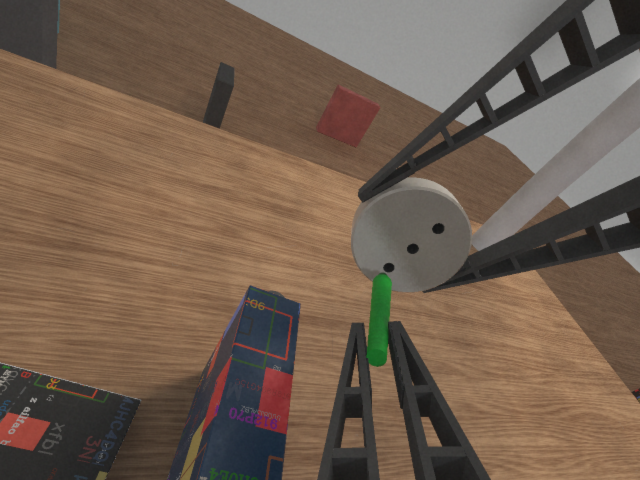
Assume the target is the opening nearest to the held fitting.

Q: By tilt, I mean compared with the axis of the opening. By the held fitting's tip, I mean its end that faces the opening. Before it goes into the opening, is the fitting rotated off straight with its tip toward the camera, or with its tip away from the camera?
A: It's rotated with its tip away from the camera.
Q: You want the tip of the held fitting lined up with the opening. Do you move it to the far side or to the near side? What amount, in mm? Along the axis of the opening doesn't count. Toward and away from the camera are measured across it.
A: Near side, 2 mm
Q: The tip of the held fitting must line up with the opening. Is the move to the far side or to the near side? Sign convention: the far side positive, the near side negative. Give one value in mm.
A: -2
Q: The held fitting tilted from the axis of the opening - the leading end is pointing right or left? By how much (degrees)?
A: Right, 4 deg
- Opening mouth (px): x=388, y=267
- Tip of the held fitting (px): x=382, y=276
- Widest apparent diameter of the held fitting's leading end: 10 px
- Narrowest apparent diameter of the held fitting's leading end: 9 px
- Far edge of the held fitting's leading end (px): x=383, y=281
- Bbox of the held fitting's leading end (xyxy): [377, 272, 387, 281]
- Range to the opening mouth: 18.9 cm
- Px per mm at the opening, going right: 1.9
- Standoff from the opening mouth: 5 mm
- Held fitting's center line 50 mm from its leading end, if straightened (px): x=389, y=345
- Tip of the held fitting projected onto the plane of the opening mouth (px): x=382, y=272
